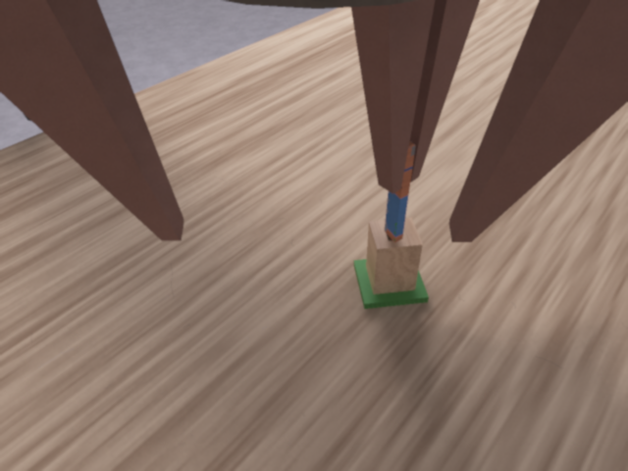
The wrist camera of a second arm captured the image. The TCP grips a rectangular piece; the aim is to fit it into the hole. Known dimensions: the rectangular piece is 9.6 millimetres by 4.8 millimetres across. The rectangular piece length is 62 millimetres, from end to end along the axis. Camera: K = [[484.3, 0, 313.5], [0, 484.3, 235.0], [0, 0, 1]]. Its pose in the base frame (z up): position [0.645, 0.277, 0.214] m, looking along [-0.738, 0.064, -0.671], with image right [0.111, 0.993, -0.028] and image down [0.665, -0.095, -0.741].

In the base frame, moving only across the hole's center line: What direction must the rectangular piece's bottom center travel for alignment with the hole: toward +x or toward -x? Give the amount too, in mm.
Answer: 3.2 mm -x
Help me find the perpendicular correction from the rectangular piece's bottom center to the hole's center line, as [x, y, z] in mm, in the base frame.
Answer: [-3.2, 0.1, 0.0]
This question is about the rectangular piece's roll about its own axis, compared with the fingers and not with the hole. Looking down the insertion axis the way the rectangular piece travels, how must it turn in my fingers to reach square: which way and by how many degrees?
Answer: Counterclockwise, 12 degrees
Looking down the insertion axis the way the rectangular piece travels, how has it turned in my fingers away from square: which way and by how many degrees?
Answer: Clockwise, 12 degrees
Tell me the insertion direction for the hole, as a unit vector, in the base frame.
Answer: [0.00, 0.00, -1.00]
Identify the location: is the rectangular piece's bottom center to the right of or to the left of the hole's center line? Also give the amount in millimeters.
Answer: 0.9 mm right
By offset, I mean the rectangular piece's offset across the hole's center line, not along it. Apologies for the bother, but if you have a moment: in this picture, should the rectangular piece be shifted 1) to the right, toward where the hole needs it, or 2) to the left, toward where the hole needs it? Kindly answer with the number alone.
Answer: 2
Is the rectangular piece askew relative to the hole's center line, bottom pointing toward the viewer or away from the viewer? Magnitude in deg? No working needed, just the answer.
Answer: 6° away
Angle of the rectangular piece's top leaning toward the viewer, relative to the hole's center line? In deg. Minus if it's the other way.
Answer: 6
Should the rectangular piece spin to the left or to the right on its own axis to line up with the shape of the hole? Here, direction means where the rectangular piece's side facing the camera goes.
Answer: left
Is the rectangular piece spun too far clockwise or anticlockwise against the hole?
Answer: anticlockwise
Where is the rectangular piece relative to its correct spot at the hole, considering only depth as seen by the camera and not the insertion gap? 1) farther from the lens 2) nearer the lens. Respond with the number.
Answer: 2
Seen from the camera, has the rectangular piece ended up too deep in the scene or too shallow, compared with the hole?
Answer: Too shallow
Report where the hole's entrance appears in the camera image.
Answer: x=391, y=233
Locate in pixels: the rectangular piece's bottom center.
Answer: x=393, y=235
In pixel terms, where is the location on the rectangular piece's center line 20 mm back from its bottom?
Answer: x=396, y=209
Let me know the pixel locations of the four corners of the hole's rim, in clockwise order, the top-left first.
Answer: x=383, y=227, x=395, y=226, x=399, y=239, x=388, y=241
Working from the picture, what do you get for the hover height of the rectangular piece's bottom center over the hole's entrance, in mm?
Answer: 1.3
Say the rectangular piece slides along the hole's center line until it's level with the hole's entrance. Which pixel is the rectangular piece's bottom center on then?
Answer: x=393, y=237
